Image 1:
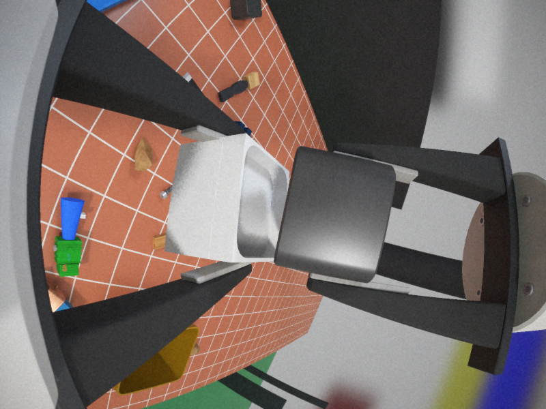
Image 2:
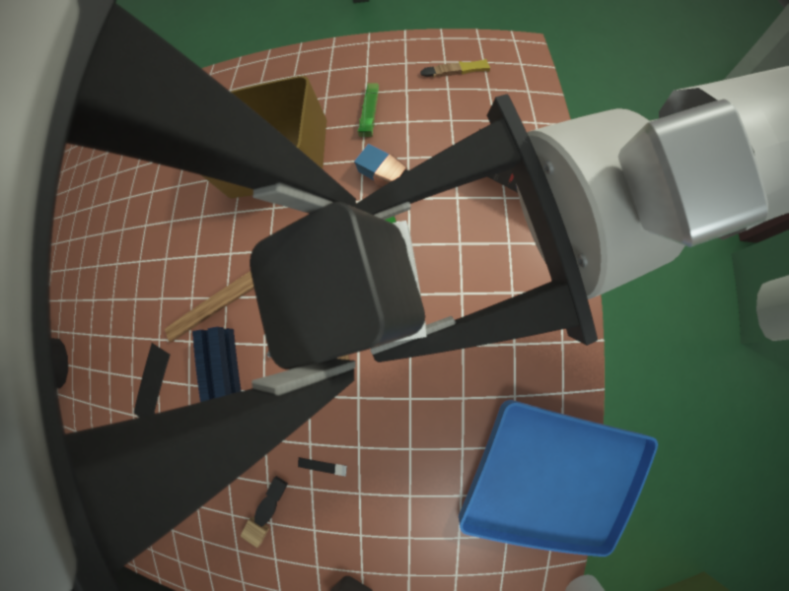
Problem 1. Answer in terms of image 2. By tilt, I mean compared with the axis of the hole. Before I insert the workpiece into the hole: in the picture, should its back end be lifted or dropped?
Dropped
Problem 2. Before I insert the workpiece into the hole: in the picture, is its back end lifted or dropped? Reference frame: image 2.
Lifted
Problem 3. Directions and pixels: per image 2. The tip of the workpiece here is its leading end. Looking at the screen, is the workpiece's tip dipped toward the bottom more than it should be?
Yes
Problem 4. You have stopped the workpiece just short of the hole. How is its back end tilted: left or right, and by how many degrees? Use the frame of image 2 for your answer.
Left, 19.5°
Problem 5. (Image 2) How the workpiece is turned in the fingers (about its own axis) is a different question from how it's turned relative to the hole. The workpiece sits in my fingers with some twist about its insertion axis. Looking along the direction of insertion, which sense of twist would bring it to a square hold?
Clockwise
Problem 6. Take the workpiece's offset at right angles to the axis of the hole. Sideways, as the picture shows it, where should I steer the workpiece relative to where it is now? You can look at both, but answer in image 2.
Further left
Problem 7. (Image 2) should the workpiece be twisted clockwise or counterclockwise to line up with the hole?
clockwise
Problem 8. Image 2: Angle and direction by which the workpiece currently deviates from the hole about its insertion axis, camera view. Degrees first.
8.6° counterclockwise
